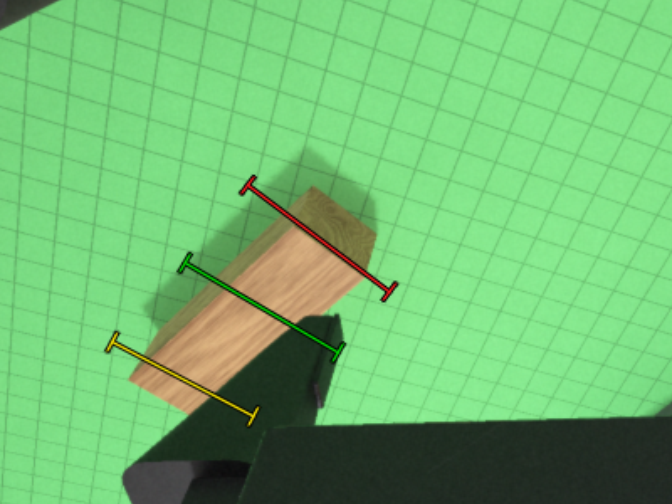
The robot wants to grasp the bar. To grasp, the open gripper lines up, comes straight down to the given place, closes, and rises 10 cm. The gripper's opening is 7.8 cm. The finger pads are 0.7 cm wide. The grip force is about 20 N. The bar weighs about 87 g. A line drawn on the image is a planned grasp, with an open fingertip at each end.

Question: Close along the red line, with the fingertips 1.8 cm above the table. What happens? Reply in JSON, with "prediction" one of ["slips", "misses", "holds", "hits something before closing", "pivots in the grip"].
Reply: {"prediction": "holds"}
